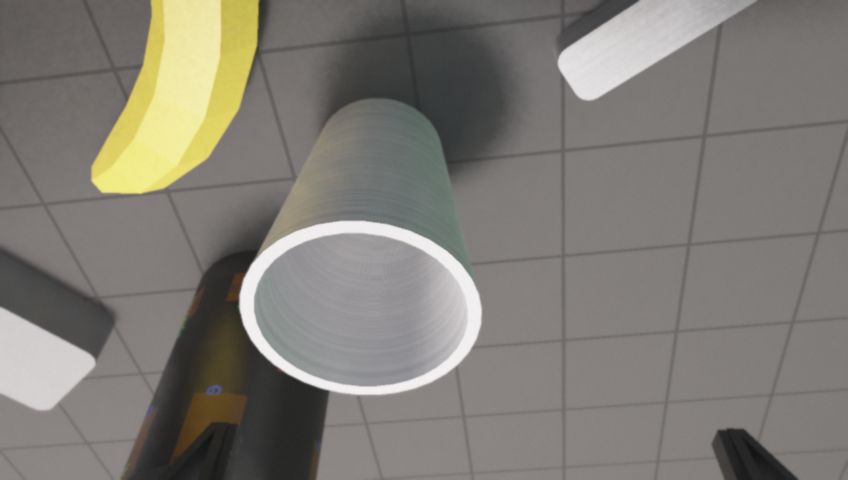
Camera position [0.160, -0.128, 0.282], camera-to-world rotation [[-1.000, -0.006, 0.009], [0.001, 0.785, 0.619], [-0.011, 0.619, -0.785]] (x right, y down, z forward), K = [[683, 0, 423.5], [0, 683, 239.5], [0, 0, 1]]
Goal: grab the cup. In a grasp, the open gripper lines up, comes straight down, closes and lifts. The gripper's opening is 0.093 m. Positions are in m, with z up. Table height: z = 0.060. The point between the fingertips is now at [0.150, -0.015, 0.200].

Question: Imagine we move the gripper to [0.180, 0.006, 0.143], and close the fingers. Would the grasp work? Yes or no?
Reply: Yes

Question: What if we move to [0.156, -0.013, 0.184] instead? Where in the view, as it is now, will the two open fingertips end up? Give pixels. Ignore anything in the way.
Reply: [232, 374] and [660, 379]
